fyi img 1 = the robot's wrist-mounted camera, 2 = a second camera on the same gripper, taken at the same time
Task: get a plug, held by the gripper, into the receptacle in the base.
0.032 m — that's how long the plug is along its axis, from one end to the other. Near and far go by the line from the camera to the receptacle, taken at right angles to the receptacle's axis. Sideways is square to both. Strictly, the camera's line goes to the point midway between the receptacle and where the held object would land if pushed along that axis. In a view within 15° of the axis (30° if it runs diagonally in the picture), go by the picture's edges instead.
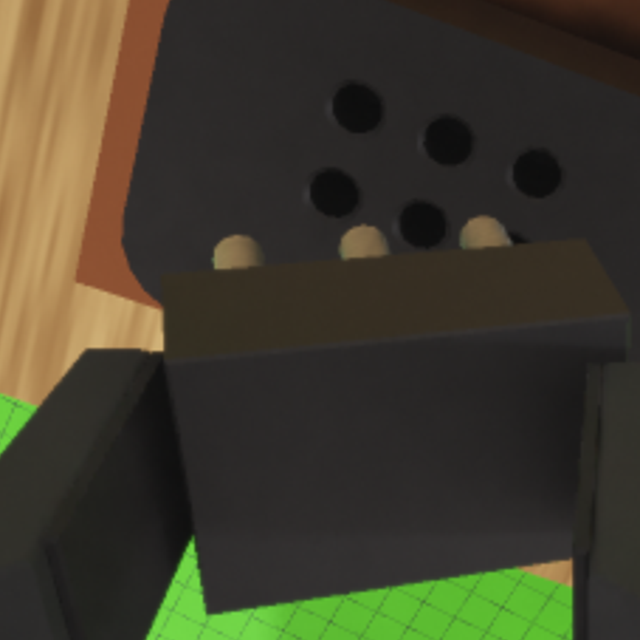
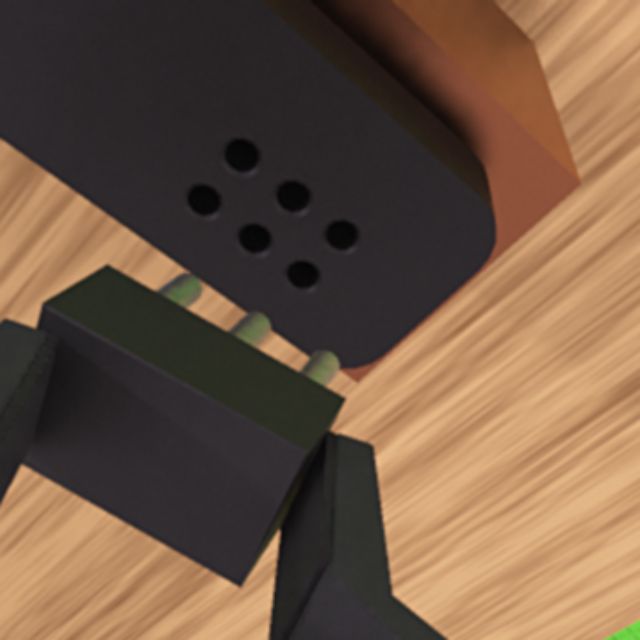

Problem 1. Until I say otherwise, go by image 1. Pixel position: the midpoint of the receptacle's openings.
x=434, y=186

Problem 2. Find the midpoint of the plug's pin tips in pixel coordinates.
x=367, y=301

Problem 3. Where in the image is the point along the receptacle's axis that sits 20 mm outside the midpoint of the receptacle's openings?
x=407, y=237

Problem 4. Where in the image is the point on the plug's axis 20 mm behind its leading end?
x=396, y=398

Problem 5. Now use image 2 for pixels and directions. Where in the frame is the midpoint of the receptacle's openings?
x=273, y=220

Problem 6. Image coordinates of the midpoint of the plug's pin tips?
x=243, y=356

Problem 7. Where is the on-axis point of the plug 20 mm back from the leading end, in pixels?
x=186, y=413

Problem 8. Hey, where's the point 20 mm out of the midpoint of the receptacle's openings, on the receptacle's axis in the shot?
x=261, y=275

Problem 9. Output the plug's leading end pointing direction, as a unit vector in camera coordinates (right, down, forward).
[0.26, -0.46, 0.85]

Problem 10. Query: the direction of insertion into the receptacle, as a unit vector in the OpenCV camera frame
[0.01, -0.65, 0.76]

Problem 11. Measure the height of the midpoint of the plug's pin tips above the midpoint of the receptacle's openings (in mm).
42.7

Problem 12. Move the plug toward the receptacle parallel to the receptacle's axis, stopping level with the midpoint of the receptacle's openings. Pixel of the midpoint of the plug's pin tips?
x=271, y=224

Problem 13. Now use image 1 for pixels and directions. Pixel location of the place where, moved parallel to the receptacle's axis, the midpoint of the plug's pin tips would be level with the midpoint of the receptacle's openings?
x=433, y=178

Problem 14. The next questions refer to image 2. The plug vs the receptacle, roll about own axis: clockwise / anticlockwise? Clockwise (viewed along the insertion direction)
anticlockwise

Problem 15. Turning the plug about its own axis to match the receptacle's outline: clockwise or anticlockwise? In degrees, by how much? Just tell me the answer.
19 deg clockwise

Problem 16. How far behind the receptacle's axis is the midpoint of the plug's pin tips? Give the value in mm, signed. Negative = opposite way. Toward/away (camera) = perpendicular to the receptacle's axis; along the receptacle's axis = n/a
1.0

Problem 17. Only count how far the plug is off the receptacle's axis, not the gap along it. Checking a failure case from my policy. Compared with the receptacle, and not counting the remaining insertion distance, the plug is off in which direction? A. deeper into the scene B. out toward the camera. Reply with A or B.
A

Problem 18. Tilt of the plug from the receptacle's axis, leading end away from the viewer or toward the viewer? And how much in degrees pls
8 deg away

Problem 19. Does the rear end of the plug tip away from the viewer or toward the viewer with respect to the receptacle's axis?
toward

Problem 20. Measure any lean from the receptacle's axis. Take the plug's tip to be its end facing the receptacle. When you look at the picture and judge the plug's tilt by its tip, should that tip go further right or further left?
The tip should go further left.

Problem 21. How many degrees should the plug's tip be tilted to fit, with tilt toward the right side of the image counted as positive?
-17°
